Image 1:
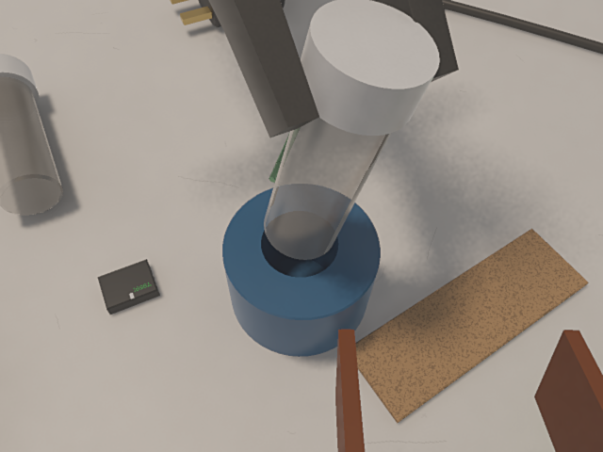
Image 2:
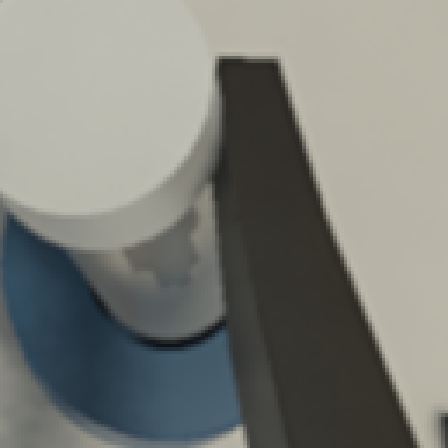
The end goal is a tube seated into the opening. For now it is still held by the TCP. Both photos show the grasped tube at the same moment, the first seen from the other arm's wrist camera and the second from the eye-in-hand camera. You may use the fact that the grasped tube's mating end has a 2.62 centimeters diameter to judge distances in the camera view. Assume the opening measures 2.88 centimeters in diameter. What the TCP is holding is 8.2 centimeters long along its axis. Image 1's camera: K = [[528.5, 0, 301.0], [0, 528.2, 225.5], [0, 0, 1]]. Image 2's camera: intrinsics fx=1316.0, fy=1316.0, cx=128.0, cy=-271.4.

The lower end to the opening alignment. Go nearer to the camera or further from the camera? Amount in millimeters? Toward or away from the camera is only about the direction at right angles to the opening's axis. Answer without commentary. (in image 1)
0.6 mm nearer
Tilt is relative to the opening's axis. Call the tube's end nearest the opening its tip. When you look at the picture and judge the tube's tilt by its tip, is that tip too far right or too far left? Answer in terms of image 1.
The tip is too far left.
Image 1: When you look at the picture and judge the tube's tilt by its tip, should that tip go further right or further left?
The tip should go further right.
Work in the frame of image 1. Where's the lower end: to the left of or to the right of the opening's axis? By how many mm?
0.3 mm left
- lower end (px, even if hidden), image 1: (299, 229)
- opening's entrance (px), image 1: (299, 242)
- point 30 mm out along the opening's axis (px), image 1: (301, 194)
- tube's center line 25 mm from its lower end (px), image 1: (316, 187)
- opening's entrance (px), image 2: (167, 261)
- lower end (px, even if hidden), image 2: (170, 256)
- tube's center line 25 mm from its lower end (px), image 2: (149, 215)
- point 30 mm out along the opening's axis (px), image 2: (177, 227)
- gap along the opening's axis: 8.5 mm
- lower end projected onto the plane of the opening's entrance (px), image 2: (167, 265)
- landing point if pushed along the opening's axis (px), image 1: (299, 241)
